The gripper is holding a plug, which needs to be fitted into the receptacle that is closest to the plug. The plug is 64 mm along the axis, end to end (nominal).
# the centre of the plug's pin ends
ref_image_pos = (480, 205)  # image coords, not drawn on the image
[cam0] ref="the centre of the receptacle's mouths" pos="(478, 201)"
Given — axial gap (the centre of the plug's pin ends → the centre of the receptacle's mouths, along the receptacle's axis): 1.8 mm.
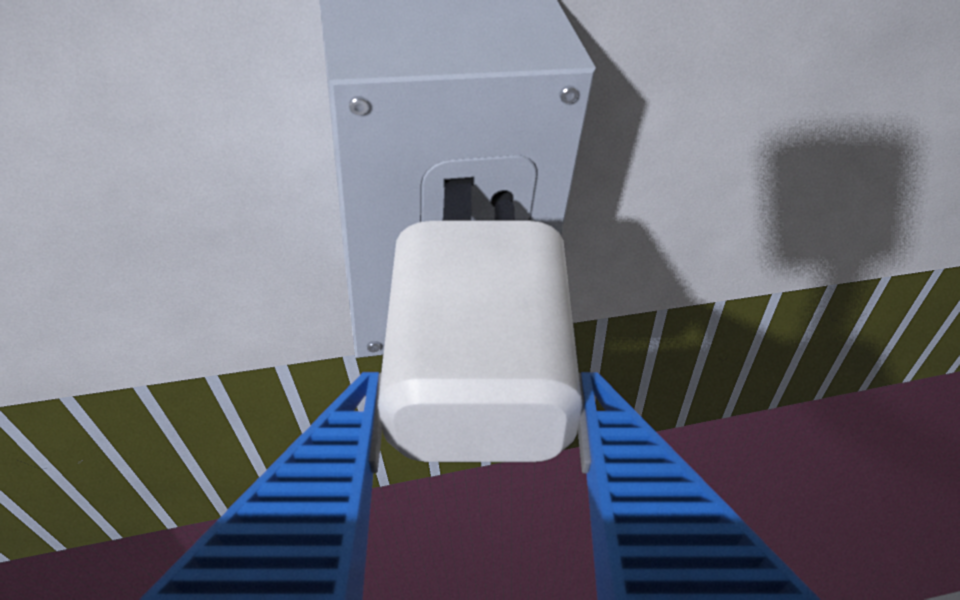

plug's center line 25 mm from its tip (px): (480, 280)
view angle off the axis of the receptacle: 42 degrees
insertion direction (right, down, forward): [-0.20, -0.73, 0.65]
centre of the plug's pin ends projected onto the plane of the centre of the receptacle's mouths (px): (478, 201)
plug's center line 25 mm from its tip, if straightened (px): (502, 280)
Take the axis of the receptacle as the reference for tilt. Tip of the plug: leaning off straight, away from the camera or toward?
Away
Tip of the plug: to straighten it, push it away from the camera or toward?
Toward
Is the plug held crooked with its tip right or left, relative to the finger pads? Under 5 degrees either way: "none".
none
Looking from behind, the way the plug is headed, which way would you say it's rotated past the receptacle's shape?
Counterclockwise.
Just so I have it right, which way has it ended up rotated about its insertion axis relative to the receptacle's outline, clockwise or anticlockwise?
Anticlockwise
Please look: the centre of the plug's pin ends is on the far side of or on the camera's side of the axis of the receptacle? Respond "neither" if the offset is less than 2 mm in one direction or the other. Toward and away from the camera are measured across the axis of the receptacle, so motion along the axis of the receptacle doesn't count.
neither
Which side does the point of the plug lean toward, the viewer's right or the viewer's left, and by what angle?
The viewer's right, 11°
